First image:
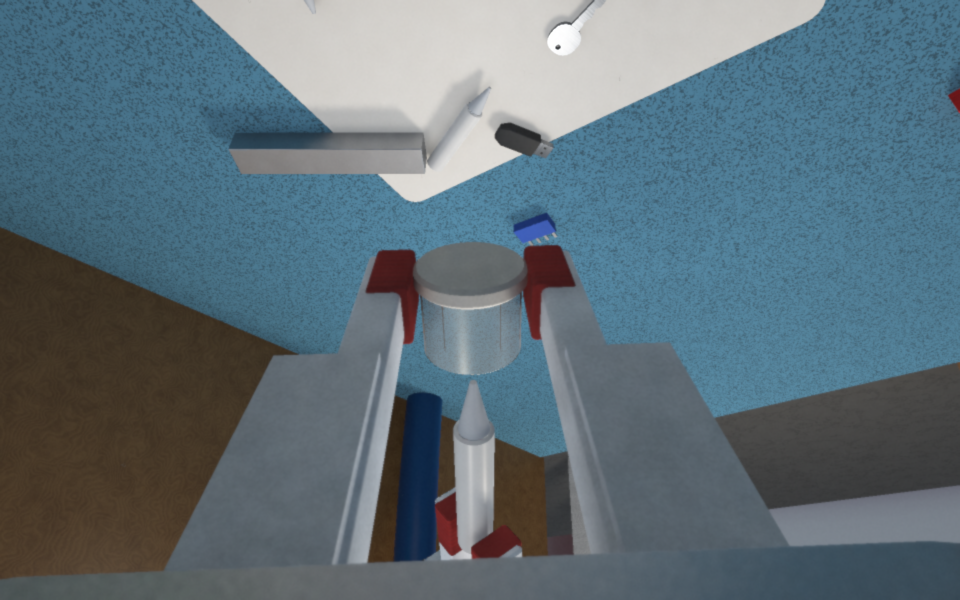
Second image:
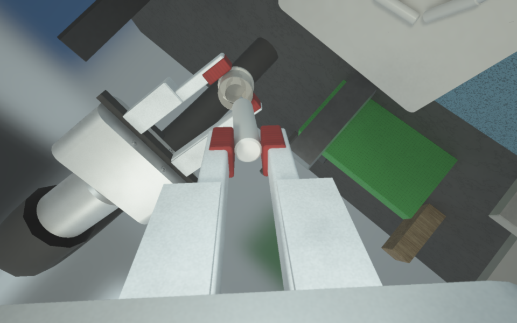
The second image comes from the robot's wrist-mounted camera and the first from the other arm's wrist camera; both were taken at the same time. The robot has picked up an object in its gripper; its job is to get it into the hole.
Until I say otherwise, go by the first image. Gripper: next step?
Tilt the object's rear end 3 degrees towards the camera, pivoting on its tip. Shift the object 0.0055 m towards the camera. Then guide it straight in.
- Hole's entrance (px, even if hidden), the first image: (472, 346)
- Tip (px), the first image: (473, 382)
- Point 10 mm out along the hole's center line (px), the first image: (473, 373)
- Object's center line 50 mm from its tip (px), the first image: (474, 487)
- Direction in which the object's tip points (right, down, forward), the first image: [0.00, -0.84, -0.54]
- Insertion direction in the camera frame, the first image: [-0.02, -0.87, -0.50]
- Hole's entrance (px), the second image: (235, 94)
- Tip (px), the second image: (241, 98)
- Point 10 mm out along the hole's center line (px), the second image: (235, 98)
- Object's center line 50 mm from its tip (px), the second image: (244, 125)
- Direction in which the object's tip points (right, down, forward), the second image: [-0.09, -0.51, 0.86]
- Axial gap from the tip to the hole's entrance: 0.0176 m
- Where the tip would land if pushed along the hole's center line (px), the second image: (241, 90)
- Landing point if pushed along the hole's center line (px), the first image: (471, 335)
